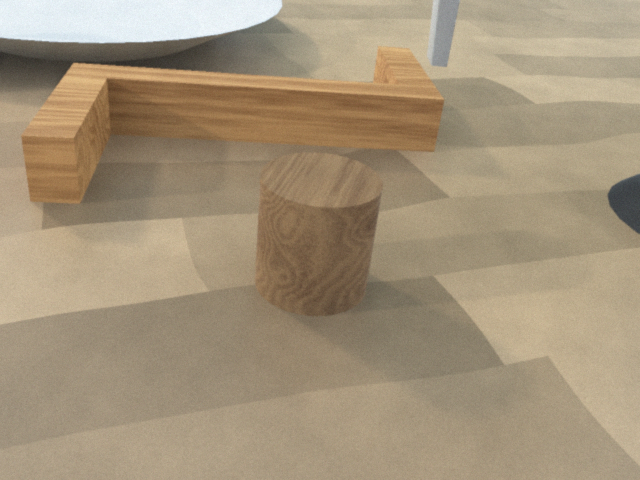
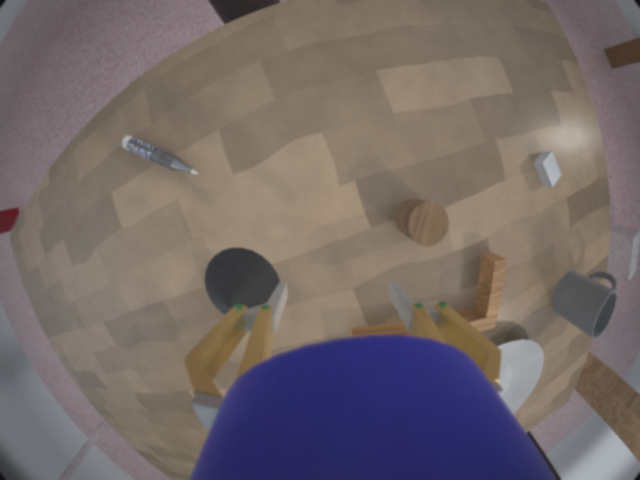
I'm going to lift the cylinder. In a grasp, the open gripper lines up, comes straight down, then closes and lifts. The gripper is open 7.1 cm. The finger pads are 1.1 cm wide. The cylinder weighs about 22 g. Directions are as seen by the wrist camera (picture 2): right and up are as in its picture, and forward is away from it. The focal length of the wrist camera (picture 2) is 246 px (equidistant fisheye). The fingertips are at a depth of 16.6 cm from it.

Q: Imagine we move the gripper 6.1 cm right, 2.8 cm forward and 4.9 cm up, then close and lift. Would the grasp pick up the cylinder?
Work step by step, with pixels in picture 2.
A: Open fingertips: (367, 221) and (446, 222)
Their height above the table: 2.4 cm
Way in: clear.
The fingers overlap it by 1.3 cm from their tips.
Width at the pads: 3.5 cm
Once gripped, the pads press on it head-on.
Weight: about 22 g
Center of mass: (420, 220), 0.1 cm horizontally from the middle of where it's gripped
The pads can hold that.
Answer: Yes.

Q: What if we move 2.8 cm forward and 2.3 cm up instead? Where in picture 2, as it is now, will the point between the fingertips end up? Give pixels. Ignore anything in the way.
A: (336, 254)

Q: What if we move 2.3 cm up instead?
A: (339, 256)

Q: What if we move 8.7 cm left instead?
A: (218, 287)

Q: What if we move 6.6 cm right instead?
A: (428, 286)

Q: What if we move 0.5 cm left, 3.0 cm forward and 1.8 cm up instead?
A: (329, 260)

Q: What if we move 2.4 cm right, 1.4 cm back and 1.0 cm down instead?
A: (377, 308)

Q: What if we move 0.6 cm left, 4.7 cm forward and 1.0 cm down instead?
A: (328, 289)

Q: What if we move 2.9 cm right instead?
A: (379, 289)
